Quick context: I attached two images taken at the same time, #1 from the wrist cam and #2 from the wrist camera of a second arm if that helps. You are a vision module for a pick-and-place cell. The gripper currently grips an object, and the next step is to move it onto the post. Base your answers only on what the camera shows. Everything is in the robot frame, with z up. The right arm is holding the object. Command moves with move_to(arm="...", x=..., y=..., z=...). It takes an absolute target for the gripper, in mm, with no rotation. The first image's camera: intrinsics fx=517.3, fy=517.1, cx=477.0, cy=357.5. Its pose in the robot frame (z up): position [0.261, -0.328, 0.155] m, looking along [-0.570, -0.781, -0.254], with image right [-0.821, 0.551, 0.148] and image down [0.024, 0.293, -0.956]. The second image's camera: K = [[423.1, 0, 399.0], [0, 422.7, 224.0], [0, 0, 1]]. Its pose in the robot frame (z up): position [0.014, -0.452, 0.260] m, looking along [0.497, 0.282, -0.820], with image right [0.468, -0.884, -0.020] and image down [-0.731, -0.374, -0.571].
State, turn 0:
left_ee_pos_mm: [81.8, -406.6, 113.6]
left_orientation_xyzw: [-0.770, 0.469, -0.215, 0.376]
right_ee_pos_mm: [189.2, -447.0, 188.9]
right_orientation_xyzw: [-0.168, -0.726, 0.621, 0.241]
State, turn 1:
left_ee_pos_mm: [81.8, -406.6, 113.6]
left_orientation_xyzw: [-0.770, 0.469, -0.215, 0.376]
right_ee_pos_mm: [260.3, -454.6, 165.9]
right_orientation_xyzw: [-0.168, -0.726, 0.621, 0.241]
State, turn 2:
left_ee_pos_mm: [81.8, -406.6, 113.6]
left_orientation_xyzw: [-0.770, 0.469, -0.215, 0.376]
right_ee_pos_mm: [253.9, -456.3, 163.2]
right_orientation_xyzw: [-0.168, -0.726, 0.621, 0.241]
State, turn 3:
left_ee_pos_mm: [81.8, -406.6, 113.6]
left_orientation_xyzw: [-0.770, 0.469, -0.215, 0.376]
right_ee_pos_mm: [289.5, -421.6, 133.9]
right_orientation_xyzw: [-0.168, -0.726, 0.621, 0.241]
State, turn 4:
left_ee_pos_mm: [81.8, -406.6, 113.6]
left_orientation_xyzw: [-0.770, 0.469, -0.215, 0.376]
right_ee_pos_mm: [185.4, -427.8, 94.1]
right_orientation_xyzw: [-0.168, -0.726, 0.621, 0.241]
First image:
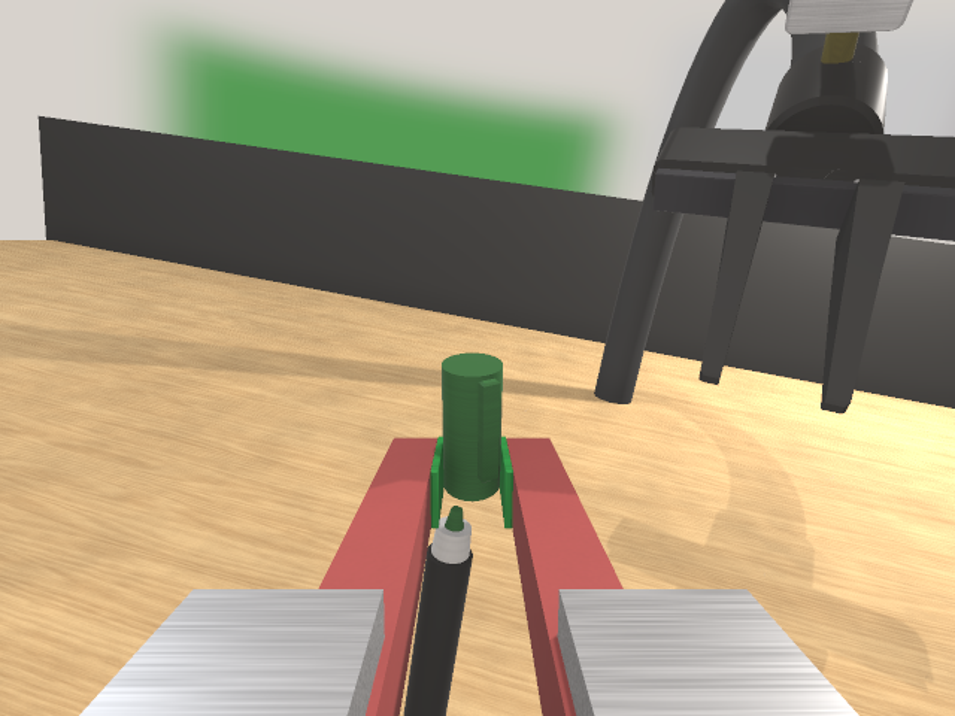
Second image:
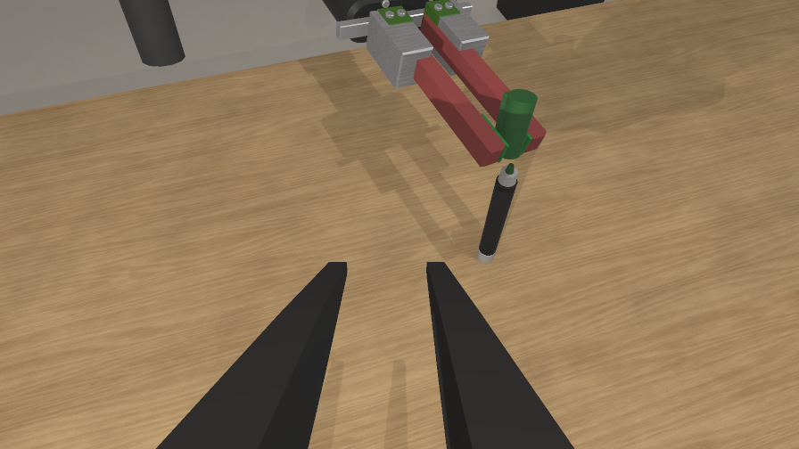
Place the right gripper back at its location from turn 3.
move_to(arm="right", x=289.5, y=-421.6, z=133.9)
